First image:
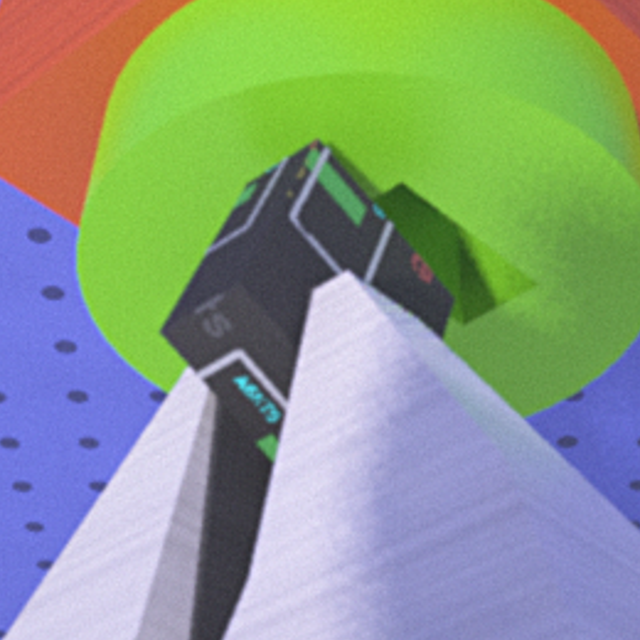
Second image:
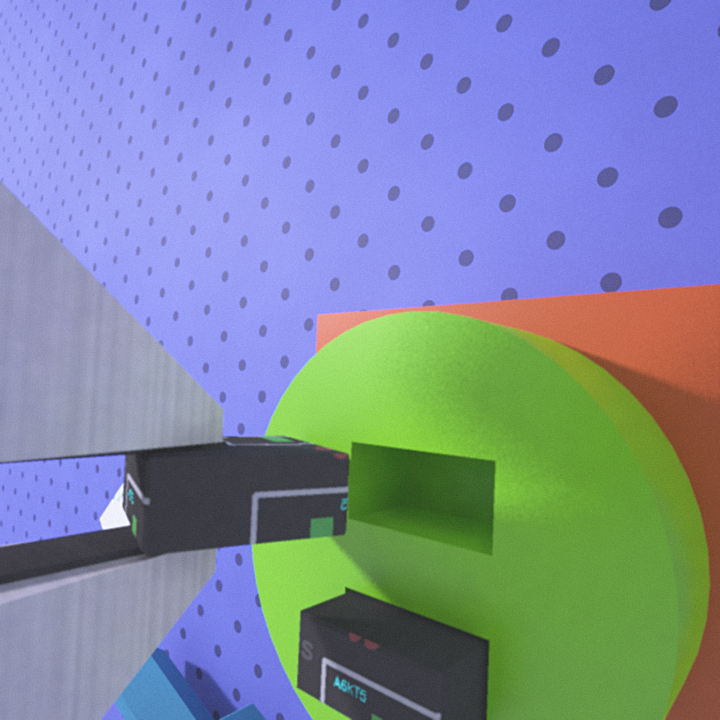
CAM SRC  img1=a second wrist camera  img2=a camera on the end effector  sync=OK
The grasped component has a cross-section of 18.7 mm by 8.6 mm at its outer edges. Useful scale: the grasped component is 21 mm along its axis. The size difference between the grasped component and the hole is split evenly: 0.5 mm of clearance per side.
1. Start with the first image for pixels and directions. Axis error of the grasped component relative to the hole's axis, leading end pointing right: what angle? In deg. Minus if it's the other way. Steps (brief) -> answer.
Leading end at (351, 237)
20 mm back along its center line: (280, 399)
If it were straight, that would be at (346, 454)
The difference has a component of 63.2 px left
At about 13.42 px/mm, that's 63.2 / 13.42 = 4.7 mm
Its tail end leans asin(4.7 / 20) = 14° that way, so its leading end points right
=> 14
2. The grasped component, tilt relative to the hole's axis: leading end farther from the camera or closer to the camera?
Farther
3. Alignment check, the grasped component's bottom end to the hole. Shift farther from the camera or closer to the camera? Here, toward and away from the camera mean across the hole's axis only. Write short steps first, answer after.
The first image: leading end at (351, 237), hole at (433, 257)
The second image: leading end at (313, 478), hole at (414, 492)
Let g be the gap along the axis, d the offset away from the first image's camera, and s the offset to the right in the first image
s ≈ -7.4 mm
In the first image it looks -1.8 mm out along the axis: 0.79 g + 0.61 d + 0.02 s = -1.8
In the second image it looks -4.0 mm across the axis (down is positive): 0.87 d - 0.5 s = -4.0
Solving: g = 4.7 mm, d = -8.9 mm
=> Farther
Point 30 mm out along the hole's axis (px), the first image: (444, 584)
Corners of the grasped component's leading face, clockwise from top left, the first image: (248, 180), (319, 135), (456, 295), (382, 336)
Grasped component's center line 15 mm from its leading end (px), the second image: (187, 484)
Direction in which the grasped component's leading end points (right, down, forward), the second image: [0.88, 0.05, 0.47]
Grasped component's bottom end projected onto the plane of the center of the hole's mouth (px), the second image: (340, 475)
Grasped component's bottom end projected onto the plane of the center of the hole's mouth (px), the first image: (353, 194)
